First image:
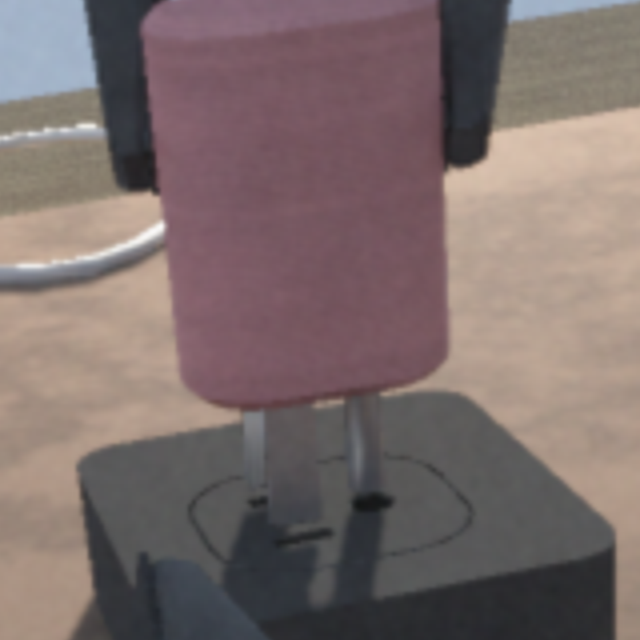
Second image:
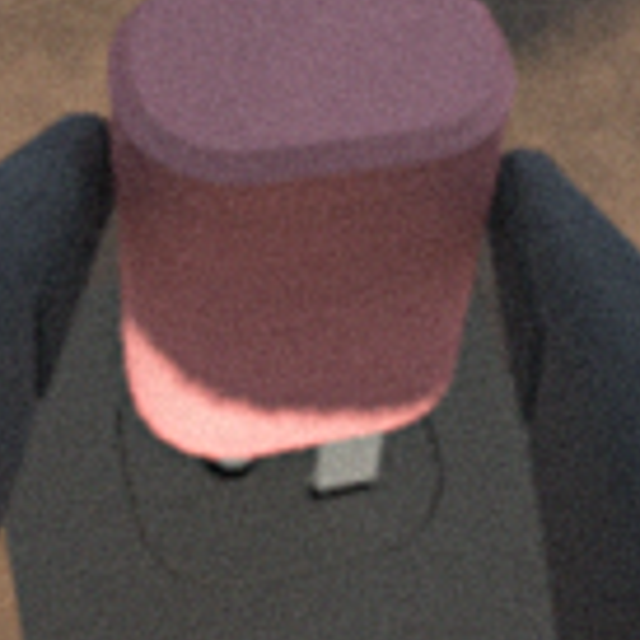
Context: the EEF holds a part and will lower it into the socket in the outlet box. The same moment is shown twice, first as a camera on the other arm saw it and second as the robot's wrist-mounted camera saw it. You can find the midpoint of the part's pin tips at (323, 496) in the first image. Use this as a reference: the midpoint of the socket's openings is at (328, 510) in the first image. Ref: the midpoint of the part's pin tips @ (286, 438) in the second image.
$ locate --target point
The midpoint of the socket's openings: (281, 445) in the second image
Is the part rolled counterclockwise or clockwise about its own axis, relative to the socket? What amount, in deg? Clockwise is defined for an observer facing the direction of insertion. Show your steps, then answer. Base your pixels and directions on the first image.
Across its lower end, its midline runs from (260, 507) to (384, 486)
Matched to the socket, that would run from (261, 508) to (384, 485)
So it's rolled about 2° clockwise
Answer: 2° clockwise

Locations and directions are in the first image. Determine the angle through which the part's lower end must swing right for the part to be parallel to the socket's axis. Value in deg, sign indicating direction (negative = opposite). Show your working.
Lower end at (323, 496)
50 mm back along its center line: (294, 101)
If it were straight, that would be at (295, 100)
The difference has a component of 0.8 px left
At about 8.71 px/mm, that's 0.8 / 8.71 = 0.1 mm
Its tail end leans asin(0.1 / 50) = 0° that way
Answer: 0
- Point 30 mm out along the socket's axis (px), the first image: (312, 284)
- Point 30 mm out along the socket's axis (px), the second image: (292, 289)
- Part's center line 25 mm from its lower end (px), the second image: (296, 309)
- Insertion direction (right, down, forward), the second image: [-0.15, 0.63, 0.76]
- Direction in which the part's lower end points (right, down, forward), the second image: [-0.15, 0.63, 0.76]
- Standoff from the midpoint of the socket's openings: 1.8 mm
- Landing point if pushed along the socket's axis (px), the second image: (285, 446)
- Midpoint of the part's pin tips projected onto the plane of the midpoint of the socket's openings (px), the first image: (324, 509)

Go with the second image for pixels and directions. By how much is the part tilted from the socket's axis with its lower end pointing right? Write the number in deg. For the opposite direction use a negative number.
0
